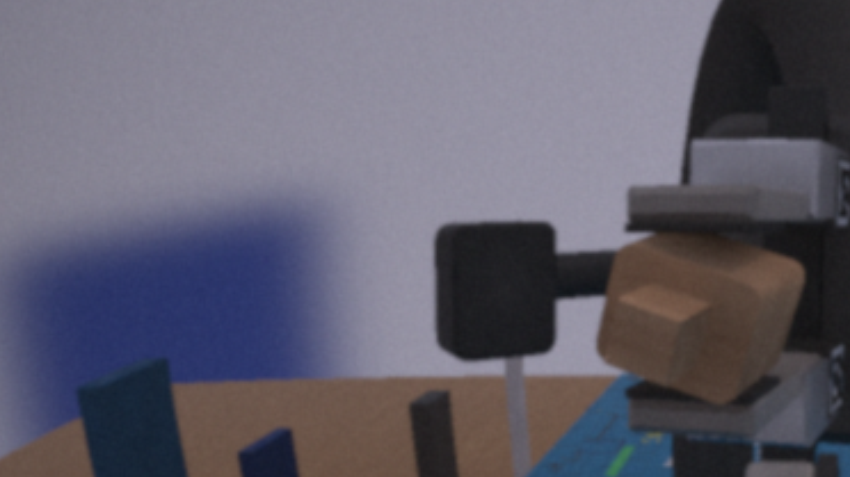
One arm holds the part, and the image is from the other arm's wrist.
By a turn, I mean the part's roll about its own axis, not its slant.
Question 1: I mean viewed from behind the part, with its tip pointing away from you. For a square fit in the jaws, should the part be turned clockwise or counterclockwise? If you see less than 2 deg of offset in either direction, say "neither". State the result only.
Clockwise
